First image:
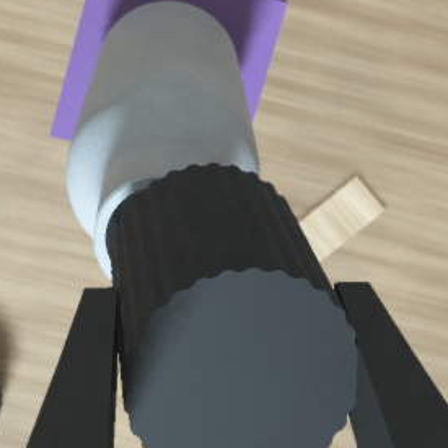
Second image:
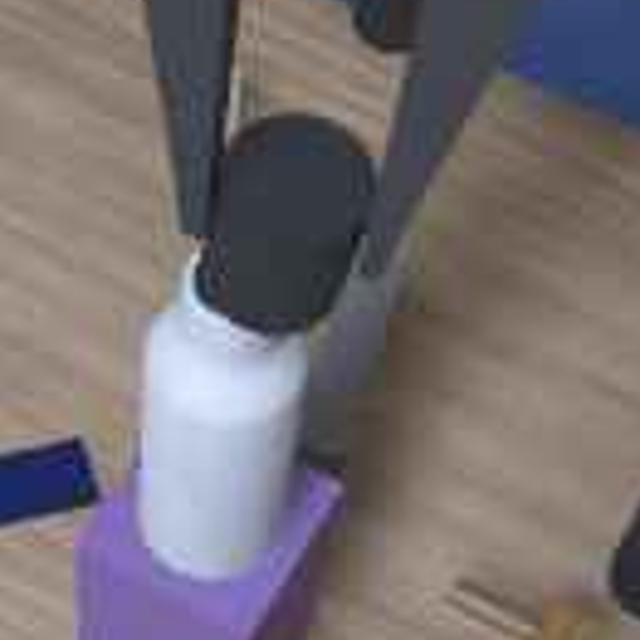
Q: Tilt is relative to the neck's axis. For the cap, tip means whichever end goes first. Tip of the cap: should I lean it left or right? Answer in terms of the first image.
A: Right.
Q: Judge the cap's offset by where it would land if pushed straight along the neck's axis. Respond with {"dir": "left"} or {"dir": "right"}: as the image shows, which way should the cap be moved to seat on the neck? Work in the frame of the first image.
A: {"dir": "left"}
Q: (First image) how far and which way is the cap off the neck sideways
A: 6 mm right
